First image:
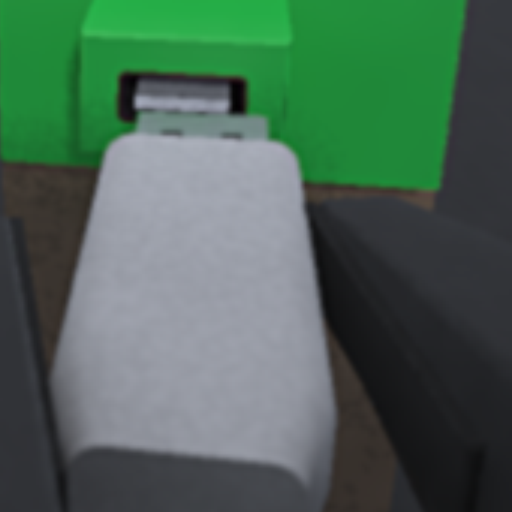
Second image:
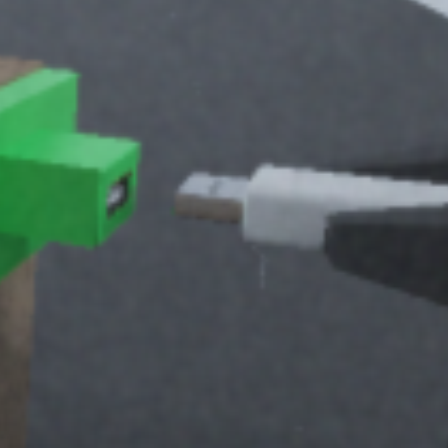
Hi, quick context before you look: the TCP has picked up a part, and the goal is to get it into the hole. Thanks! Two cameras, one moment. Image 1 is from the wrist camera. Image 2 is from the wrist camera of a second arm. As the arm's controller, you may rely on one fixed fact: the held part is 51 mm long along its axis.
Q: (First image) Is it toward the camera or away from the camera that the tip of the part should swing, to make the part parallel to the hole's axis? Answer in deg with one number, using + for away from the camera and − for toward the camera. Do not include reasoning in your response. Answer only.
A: -1
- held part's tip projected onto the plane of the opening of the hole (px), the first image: (204, 92)
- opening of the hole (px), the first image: (181, 99)
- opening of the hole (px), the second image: (118, 193)
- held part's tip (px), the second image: (182, 194)
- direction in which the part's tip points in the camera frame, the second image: [-0.91, -0.16, 0.37]
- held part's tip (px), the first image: (201, 135)
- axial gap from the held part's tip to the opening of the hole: 11 mm
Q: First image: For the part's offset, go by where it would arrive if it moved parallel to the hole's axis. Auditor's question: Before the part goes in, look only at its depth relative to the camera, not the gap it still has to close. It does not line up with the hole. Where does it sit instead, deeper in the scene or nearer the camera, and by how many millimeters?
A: Nearer the camera, 1 mm
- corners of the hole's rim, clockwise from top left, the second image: (108, 188), (130, 171), (128, 198), (106, 217)
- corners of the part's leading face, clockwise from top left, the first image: (138, 109), (268, 116), (265, 160), (137, 153)
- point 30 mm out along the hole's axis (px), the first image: (163, 241)
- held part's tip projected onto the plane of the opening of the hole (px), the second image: (123, 185)
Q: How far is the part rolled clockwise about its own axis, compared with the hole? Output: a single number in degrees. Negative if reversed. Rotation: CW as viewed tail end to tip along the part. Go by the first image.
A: 0
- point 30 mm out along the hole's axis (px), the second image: (289, 219)
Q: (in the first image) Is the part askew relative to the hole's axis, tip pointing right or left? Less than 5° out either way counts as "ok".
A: ok
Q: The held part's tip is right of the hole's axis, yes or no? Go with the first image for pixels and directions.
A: yes
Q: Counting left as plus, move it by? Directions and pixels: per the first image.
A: 2 mm
